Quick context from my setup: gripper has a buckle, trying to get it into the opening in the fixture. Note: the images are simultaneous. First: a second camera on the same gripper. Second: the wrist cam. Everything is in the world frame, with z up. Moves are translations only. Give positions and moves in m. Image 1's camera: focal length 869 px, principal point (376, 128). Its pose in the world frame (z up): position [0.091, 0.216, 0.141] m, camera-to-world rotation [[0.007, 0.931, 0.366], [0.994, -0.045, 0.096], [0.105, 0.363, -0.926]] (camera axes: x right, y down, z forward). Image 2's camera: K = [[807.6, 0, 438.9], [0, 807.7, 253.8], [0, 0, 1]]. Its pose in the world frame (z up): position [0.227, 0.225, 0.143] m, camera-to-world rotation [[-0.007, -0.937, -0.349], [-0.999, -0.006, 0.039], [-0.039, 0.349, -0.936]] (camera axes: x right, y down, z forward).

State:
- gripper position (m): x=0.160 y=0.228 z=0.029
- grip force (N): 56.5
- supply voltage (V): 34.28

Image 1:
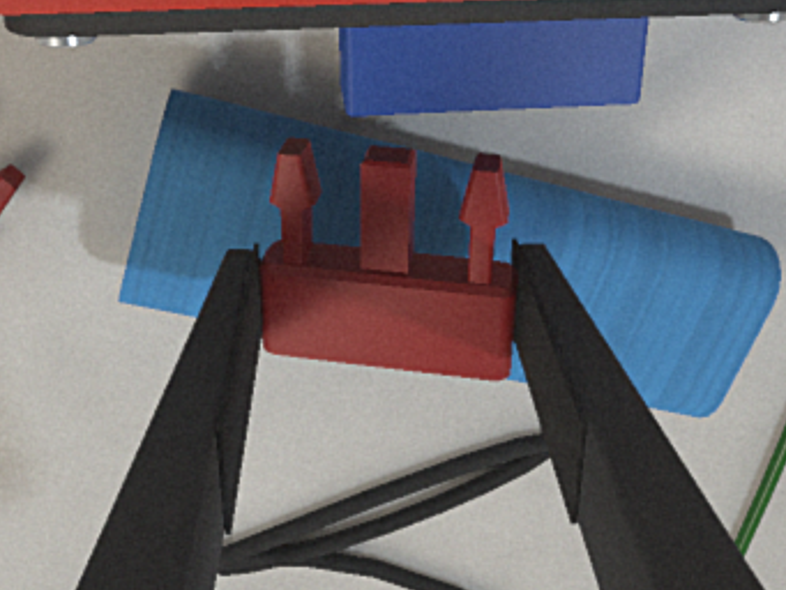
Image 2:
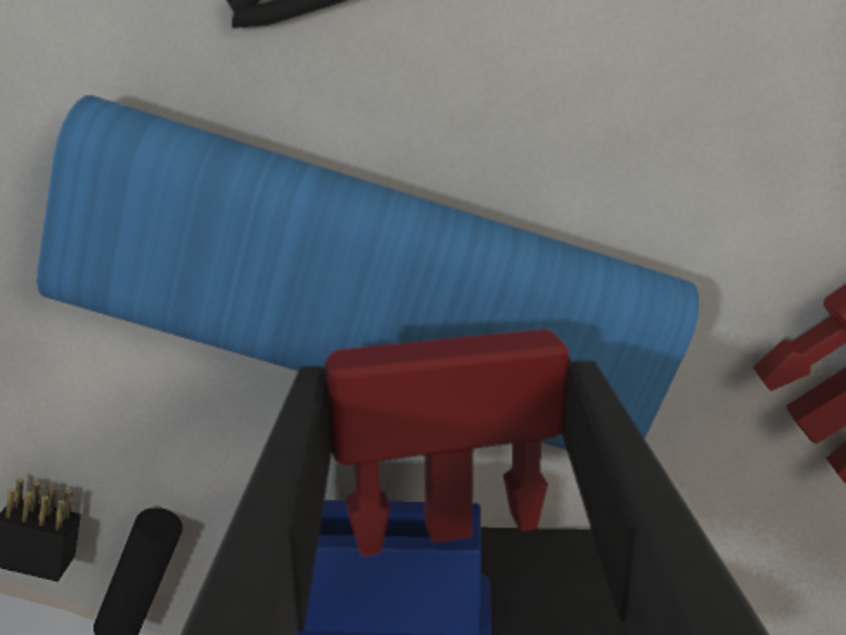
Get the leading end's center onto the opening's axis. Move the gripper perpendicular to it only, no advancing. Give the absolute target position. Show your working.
Now at x=0.160 y=0.228 z=0.029
Move by x=0.000 y=0.015 z=-0.008
x: 0.160 + 0.000 = 0.160
y: 0.228 + 0.015 = 0.243
z: 0.029 - 0.008 = 0.021
=> x=0.160 y=0.243 z=0.021
